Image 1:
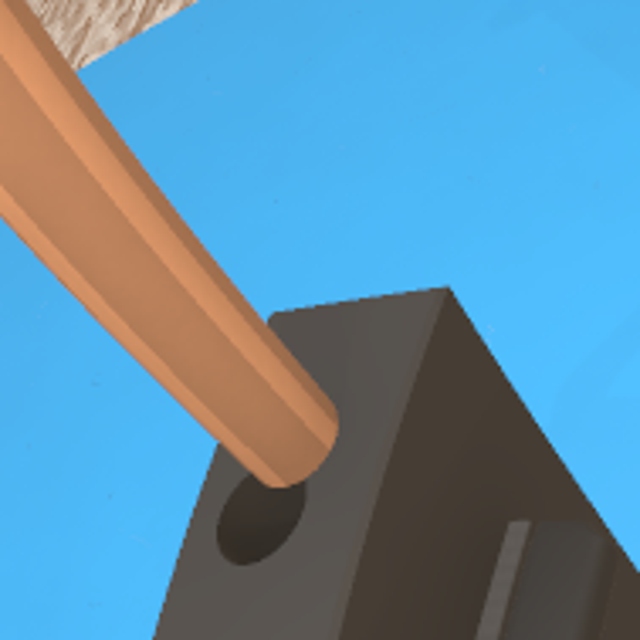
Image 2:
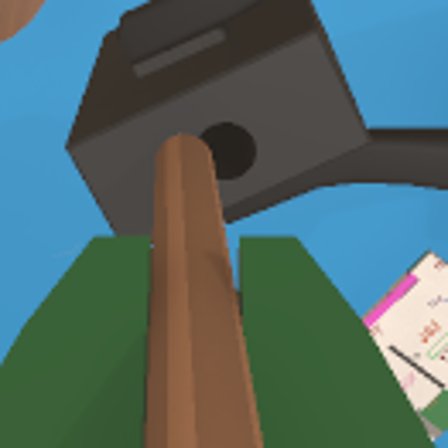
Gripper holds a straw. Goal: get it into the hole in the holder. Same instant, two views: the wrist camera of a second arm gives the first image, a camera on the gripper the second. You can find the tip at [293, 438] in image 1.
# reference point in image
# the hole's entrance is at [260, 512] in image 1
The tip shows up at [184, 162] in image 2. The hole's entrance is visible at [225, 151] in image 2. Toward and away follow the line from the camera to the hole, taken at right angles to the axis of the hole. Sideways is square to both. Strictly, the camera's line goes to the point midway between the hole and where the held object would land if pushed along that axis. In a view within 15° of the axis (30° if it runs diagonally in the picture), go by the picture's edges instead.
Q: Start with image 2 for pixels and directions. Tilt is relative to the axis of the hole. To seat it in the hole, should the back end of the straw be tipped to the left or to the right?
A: left
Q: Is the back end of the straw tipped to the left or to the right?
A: right
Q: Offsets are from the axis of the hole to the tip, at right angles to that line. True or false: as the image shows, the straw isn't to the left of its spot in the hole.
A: False
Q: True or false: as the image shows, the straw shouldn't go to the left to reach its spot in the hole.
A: True
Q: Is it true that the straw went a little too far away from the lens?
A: Yes
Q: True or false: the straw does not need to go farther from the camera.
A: True
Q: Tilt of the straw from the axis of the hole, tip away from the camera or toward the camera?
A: away
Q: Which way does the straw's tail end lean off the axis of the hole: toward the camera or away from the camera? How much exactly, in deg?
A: 7 deg toward
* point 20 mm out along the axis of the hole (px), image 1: [96, 348]
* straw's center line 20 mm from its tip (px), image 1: [151, 283]
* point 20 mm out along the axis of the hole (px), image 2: [228, 205]
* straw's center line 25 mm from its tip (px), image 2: [187, 210]
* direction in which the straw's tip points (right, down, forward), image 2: [-0.03, -0.20, 0.98]
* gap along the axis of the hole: 0.6 mm
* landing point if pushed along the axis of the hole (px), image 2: [184, 160]
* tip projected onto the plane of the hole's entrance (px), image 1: [297, 442]
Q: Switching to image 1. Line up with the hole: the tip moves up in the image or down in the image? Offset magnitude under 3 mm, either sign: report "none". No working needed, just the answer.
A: down
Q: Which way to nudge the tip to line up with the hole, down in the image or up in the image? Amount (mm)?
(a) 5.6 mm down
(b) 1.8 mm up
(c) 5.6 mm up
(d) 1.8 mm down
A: a
